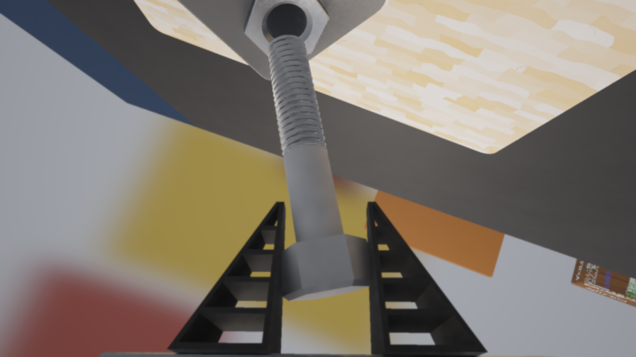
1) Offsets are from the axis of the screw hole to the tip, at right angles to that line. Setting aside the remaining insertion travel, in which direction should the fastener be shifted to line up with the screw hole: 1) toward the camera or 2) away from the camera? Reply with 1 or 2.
1
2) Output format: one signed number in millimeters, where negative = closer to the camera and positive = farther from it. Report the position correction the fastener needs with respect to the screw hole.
-5.2
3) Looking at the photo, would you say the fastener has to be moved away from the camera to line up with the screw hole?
No
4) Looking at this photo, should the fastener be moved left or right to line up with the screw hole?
It should be moved right.
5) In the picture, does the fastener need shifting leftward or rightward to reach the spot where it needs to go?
It needs shifting rightward.
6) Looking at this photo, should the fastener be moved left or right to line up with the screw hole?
It should be moved right.
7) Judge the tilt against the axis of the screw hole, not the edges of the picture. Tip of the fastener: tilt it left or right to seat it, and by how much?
Left by 4°
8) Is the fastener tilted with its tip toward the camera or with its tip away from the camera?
It's tilted 12° with its tip toward the camera.
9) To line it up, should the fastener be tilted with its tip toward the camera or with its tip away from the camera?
Tilt it 12° with its tip away from the camera.
